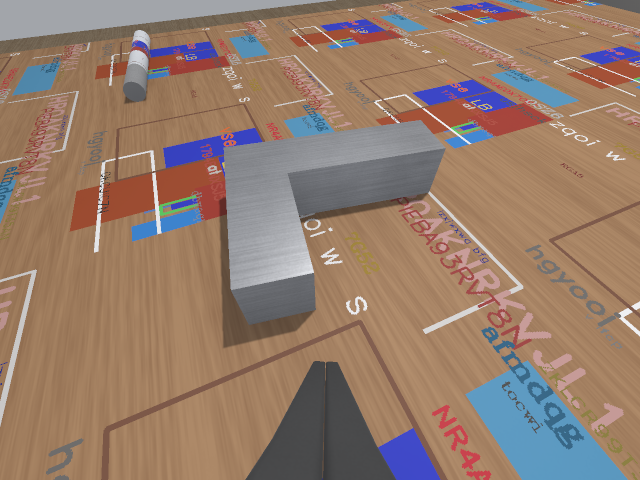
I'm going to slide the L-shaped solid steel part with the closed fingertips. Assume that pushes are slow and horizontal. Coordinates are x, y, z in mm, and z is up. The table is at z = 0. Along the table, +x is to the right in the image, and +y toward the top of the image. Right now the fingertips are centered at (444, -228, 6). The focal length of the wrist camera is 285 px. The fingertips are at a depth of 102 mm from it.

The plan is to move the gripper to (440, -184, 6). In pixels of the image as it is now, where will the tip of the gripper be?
(316, 270)

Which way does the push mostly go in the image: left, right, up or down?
up

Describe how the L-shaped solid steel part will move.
It slides along with almost no turn.

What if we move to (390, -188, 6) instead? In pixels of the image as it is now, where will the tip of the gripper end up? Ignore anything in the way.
(205, 279)

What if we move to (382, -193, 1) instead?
(188, 294)

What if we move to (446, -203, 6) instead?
(329, 308)

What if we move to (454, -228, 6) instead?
(353, 376)
